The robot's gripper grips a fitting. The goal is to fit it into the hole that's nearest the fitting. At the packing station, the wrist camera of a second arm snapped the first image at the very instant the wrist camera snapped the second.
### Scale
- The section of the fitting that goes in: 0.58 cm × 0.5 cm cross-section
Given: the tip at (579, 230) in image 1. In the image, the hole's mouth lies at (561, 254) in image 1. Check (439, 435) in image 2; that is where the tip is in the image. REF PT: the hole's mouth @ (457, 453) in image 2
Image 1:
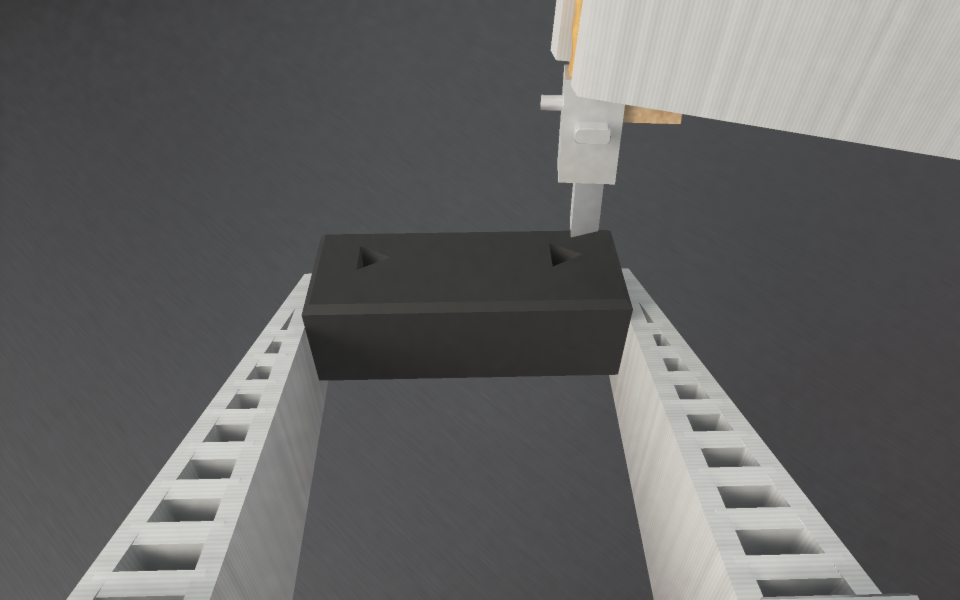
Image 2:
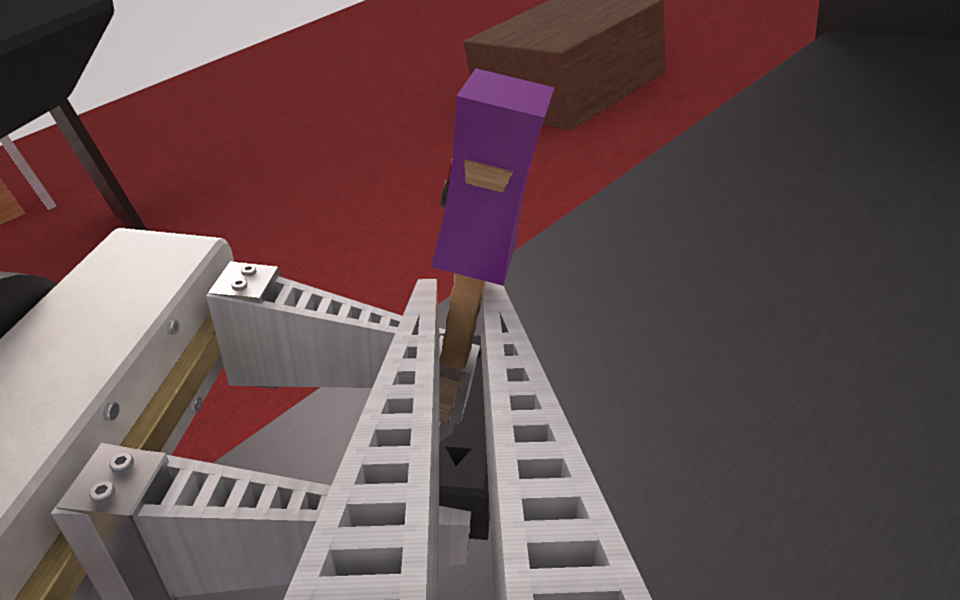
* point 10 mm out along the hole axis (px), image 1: (566, 211)
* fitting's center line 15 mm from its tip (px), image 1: (587, 149)
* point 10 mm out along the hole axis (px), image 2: (456, 427)
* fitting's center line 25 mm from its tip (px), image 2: (454, 361)
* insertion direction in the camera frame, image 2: [0.00, 0.79, 0.61]
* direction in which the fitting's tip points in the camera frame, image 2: [-0.17, 0.77, 0.61]
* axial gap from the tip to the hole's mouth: 0.9 cm
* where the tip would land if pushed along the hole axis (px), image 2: (440, 458)
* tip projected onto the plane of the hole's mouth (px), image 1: (574, 268)

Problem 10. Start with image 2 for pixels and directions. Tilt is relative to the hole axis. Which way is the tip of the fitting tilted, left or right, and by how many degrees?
Left, 9 degrees

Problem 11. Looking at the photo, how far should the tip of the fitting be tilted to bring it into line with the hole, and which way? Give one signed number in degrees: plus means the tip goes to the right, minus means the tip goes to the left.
9°

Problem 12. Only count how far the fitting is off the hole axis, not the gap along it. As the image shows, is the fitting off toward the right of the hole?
No

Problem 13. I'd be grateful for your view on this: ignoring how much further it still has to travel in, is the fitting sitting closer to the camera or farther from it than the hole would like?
closer

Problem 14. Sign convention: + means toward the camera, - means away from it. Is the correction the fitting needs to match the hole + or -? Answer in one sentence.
The correction is -.

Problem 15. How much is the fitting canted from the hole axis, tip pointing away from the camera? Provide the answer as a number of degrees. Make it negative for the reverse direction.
2

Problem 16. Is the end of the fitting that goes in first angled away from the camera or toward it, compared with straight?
away

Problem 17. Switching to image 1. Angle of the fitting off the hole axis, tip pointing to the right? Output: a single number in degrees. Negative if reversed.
2
